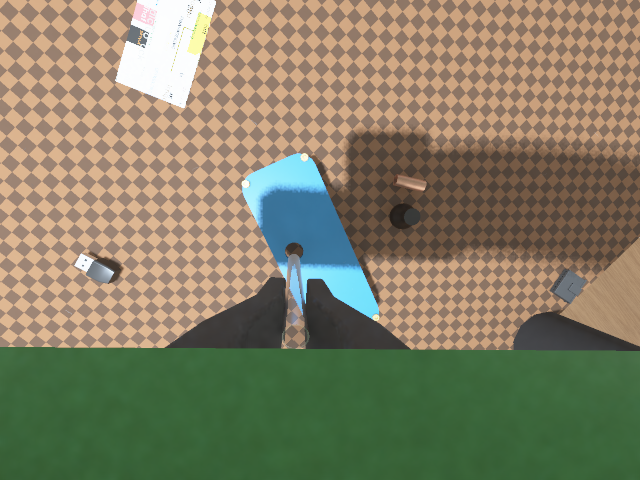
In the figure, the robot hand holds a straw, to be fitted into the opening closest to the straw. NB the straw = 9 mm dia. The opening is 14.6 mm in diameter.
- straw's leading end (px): [293, 259]
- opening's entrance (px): [294, 251]
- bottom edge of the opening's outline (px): [294, 260]
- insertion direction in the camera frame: [-0.09, -0.12, 0.99]
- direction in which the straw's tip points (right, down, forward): [-0.11, -0.15, 0.98]
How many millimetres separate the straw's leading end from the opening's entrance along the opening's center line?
Hard to tell when looking along the axis: about 0 to 12 mm. A look from the side would settle it.
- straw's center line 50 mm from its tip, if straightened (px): [292, 276]
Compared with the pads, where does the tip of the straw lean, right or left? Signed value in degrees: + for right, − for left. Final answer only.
-2
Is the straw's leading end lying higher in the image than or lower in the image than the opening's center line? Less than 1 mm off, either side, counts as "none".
lower
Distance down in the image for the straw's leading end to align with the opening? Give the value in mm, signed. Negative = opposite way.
-6
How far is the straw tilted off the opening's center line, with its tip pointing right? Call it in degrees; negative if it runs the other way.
-1
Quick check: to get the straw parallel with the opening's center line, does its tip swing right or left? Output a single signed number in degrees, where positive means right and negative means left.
1
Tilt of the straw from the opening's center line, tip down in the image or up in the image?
up
